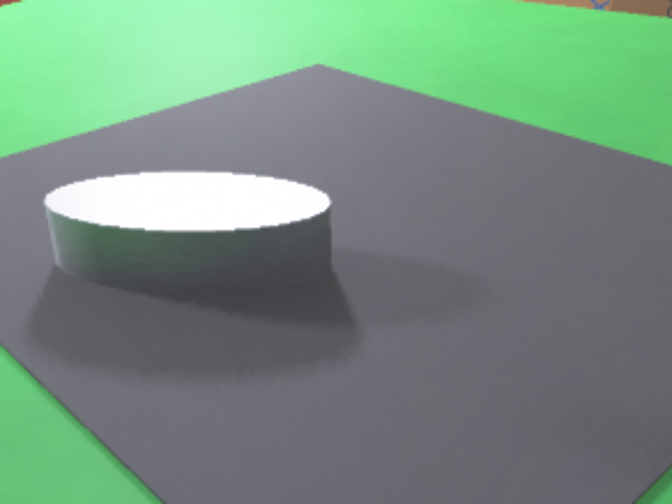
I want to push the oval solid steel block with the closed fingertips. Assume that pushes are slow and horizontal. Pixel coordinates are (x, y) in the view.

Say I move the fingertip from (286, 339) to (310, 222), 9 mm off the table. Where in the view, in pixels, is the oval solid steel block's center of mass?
(188, 230)

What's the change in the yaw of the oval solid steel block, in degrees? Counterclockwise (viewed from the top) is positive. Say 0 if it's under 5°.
32
